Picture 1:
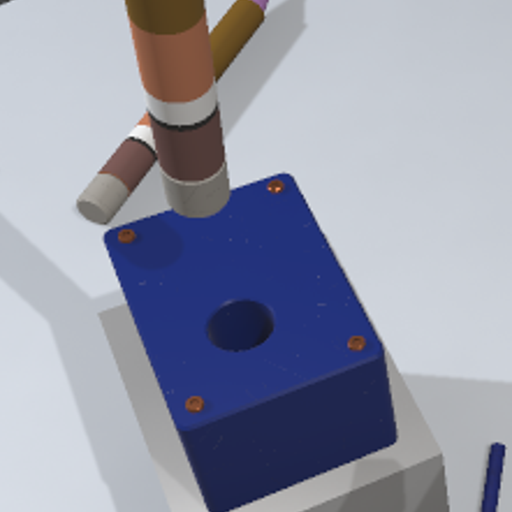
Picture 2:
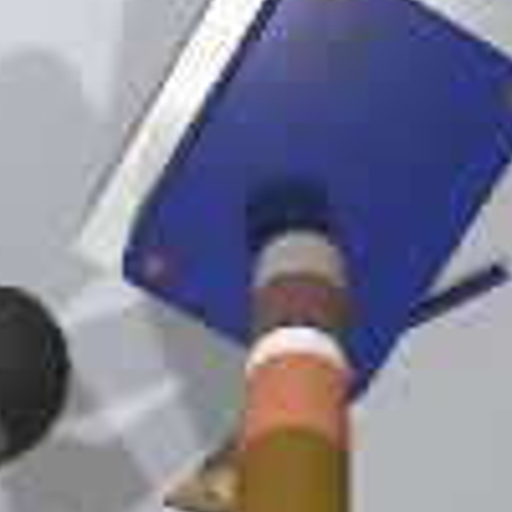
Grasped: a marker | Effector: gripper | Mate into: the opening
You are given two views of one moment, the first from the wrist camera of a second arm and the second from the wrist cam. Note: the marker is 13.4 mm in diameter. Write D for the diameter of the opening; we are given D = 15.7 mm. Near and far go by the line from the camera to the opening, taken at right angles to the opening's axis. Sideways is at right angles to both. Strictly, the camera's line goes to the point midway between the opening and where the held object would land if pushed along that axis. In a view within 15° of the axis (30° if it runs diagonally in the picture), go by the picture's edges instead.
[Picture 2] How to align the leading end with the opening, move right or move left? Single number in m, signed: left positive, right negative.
-0.0004
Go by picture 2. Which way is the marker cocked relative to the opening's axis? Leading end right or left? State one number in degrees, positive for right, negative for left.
4
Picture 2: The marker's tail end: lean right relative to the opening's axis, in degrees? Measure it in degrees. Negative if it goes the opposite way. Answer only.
-4
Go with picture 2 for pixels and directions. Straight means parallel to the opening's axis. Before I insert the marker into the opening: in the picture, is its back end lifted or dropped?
Dropped
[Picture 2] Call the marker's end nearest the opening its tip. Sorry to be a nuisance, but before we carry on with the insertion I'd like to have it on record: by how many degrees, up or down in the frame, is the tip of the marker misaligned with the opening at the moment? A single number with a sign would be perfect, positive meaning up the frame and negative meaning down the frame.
+11°
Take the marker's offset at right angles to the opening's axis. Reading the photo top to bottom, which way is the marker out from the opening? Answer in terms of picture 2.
Toward the top
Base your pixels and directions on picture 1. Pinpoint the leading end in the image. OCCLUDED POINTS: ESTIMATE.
[198, 194]
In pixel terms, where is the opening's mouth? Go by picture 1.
[240, 324]
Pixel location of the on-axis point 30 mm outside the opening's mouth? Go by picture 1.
[216, 239]
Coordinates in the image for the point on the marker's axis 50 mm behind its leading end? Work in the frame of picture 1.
[171, 39]
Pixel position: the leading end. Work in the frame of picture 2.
[301, 271]
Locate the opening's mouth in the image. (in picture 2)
[290, 223]
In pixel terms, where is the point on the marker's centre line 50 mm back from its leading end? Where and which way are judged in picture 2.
[294, 437]
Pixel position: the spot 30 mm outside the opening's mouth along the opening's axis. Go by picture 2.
[299, 259]
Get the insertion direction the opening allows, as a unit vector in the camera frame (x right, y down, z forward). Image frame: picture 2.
[0.01, -0.36, 0.93]
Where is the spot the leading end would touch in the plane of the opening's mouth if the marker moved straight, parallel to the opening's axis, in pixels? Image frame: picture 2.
[288, 216]
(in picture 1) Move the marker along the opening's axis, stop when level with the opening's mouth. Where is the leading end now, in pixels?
[235, 323]
